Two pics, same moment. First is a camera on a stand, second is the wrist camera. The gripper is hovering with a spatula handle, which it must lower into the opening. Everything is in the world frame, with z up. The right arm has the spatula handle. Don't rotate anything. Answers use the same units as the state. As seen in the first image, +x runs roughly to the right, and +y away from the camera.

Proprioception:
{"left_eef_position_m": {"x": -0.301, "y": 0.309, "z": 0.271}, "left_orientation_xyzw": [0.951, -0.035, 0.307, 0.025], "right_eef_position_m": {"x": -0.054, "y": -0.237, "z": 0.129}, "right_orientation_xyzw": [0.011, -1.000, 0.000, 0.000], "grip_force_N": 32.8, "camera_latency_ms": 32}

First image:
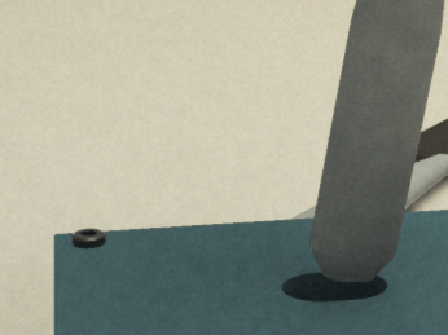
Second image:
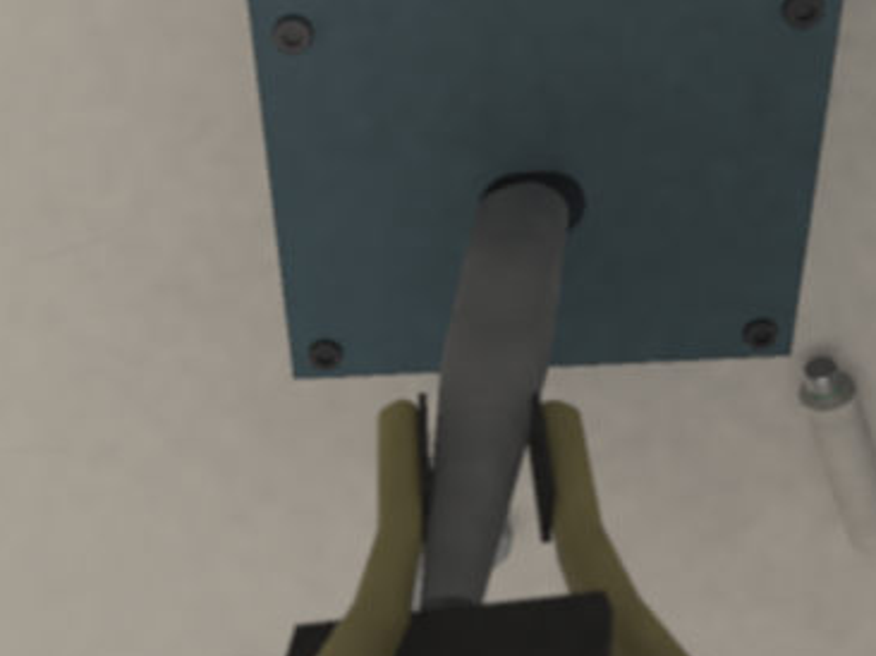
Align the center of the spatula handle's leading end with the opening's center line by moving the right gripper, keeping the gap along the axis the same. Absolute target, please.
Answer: {"x": -0.056, "y": -0.234, "z": 0.129}
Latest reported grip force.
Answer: 32.8 N
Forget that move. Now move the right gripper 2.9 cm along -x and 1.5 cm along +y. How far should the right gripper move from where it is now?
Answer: {"x": -0.029, "y": 0.015, "z": 0.000}
